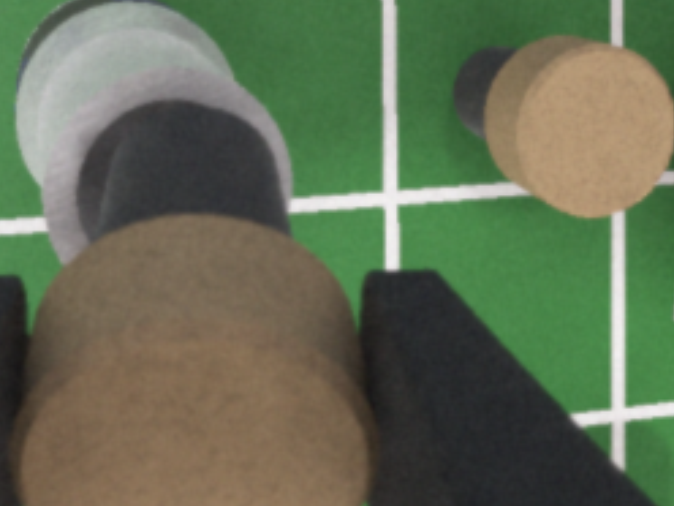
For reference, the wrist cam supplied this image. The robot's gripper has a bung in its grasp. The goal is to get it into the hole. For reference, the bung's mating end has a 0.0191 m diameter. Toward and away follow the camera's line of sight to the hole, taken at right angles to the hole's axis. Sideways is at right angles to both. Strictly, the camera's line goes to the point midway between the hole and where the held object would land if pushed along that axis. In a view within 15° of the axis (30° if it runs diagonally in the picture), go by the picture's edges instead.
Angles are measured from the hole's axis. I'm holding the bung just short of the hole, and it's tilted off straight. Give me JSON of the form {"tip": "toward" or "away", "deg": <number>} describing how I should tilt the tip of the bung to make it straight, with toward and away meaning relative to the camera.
{"tip": "away", "deg": 14}
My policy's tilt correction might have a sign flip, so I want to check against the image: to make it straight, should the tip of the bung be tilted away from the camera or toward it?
The tip should be tilted away from the camera.
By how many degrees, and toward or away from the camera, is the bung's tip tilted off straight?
14 degrees, toward the camera.
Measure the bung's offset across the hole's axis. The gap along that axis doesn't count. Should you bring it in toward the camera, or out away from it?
Out away from it
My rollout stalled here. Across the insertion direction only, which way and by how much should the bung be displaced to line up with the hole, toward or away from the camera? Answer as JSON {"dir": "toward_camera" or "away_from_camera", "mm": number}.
{"dir": "away_from_camera", "mm": 1.1}
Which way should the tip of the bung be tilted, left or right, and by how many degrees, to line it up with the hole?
Left, 18 degrees
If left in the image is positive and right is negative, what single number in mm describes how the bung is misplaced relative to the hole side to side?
-2.8 mm
